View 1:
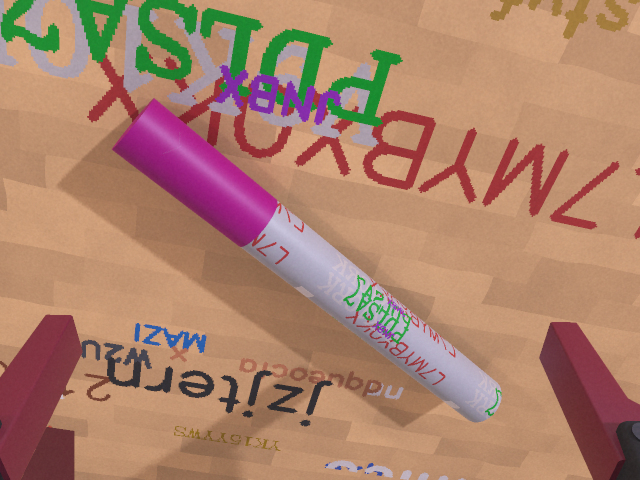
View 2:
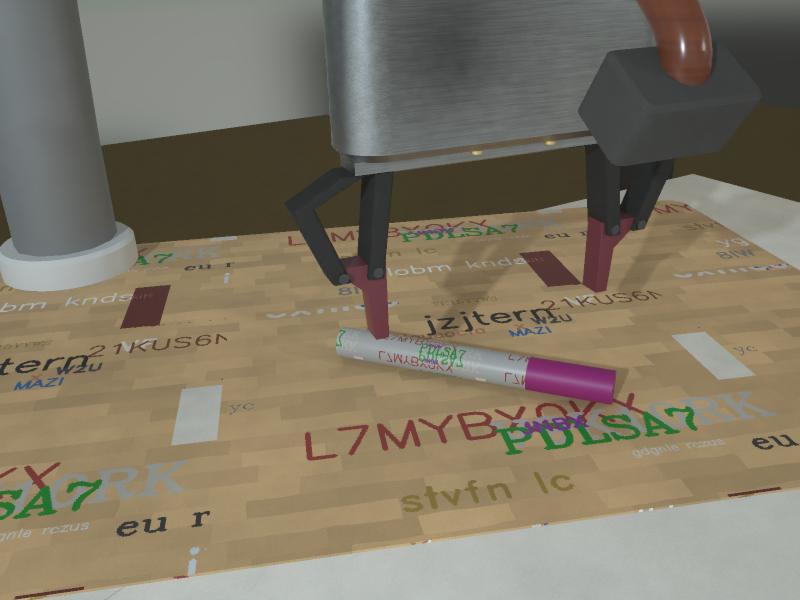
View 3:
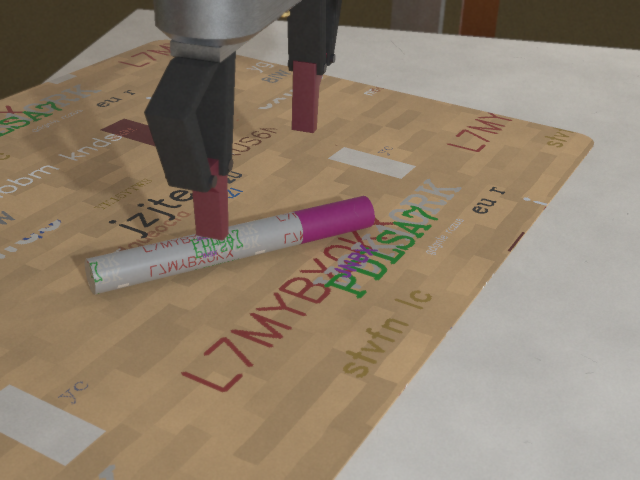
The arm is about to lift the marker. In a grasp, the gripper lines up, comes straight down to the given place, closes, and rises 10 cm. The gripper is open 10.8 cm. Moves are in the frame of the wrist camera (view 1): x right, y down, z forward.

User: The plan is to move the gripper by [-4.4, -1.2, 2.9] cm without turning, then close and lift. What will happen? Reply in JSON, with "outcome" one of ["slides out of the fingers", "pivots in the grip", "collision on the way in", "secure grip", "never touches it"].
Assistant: {"outcome": "collision on the way in"}

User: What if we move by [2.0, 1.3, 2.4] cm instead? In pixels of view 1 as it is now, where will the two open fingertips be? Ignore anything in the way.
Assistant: [188, 367] and [583, 372]

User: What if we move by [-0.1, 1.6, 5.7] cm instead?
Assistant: [147, 355] and [474, 360]
